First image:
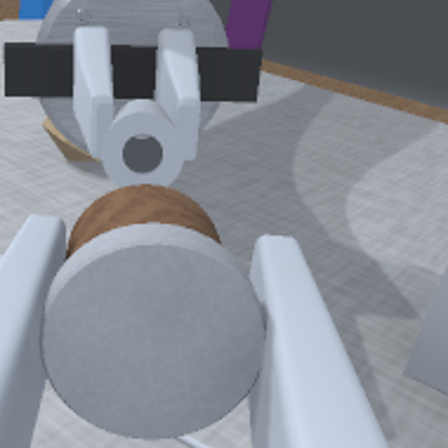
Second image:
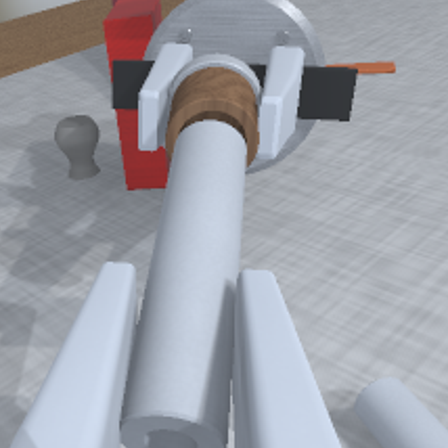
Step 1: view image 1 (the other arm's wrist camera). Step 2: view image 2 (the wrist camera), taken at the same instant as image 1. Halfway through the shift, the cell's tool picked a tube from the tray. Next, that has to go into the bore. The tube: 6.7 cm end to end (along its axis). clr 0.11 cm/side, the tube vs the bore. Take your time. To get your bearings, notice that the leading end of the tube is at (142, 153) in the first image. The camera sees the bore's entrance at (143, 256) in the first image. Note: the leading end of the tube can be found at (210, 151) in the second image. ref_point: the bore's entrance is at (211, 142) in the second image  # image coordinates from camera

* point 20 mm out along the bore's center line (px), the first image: (138, 213)
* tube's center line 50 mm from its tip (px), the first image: (142, 130)
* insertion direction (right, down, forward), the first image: [-0.02, 0.33, -0.94]
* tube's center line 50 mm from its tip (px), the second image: (184, 341)
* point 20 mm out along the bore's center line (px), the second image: (209, 183)
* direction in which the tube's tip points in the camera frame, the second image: [0.18, -0.72, 0.67]
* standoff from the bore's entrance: 23.9 mm
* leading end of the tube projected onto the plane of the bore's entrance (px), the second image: (212, 104)
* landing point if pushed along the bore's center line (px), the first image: (149, 193)
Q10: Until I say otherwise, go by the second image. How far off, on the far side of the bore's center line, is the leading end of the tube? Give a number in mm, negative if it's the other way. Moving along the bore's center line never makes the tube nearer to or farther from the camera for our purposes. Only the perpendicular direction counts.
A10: -10.3
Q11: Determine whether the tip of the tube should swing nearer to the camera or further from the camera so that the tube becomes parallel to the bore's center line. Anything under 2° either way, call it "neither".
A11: further
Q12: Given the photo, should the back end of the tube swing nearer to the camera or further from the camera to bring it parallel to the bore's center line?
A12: nearer
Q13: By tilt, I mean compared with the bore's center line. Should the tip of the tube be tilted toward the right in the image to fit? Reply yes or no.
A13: no
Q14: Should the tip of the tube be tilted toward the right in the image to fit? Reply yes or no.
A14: no
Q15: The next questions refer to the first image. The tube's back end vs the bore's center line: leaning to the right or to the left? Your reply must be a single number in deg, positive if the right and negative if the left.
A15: 1.2
